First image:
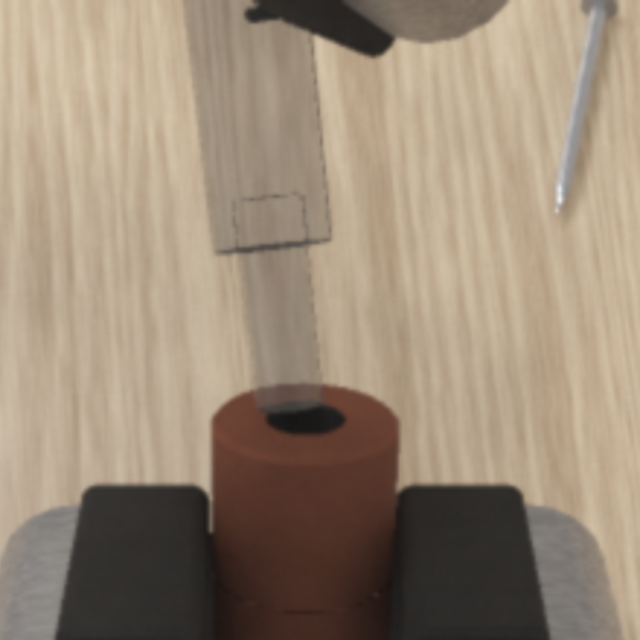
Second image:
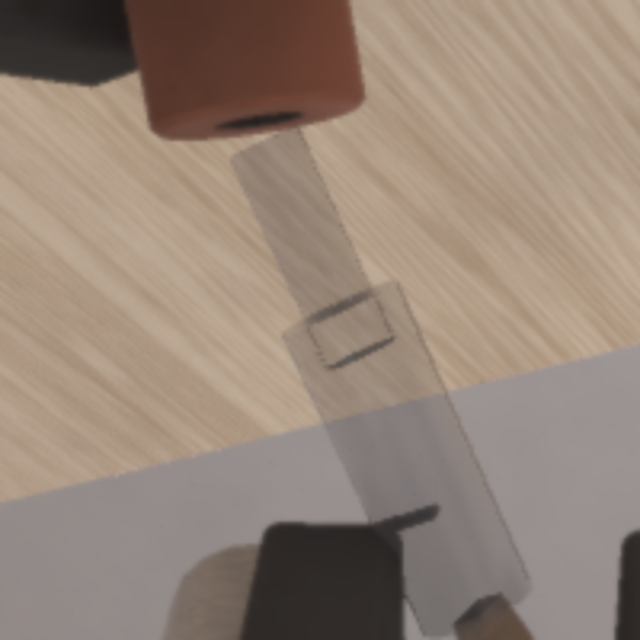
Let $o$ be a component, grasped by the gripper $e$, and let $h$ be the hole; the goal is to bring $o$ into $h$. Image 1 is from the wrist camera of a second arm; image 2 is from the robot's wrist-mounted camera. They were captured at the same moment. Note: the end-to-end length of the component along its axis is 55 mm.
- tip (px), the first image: [290, 406]
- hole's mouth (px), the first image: [305, 418]
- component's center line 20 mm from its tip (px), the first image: [254, 80]
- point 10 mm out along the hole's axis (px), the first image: [308, 271]
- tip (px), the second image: [263, 141]
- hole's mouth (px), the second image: [259, 121]
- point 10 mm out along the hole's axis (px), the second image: [291, 297]
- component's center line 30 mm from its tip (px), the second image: [474, 601]
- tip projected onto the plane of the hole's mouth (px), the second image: [259, 118]
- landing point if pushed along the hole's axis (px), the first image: [290, 424]

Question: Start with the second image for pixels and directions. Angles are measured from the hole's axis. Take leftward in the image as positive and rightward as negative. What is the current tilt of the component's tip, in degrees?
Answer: 15.6°

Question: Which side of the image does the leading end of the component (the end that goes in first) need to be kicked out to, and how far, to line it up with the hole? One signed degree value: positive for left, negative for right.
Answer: -15.6°

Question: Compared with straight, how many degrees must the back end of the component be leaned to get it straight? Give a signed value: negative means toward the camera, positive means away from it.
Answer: -5.8°

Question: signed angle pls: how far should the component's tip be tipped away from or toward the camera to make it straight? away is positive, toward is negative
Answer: +5.8°

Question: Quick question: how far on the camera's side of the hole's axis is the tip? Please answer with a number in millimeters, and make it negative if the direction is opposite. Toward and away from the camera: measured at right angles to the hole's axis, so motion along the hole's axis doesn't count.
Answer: 1

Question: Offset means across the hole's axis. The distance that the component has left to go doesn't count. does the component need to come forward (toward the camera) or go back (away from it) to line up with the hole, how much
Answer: back, 1 mm
